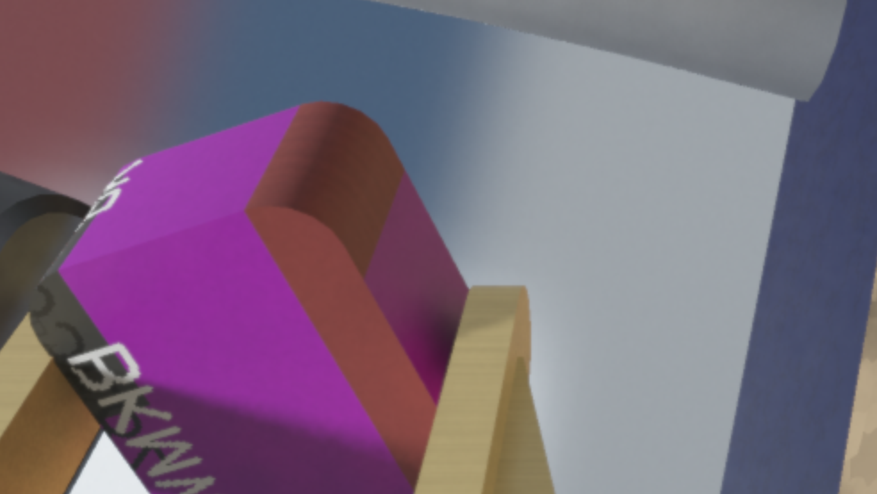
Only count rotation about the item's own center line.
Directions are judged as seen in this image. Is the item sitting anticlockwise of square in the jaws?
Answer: yes
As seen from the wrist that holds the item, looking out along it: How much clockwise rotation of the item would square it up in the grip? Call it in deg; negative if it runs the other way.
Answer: 20
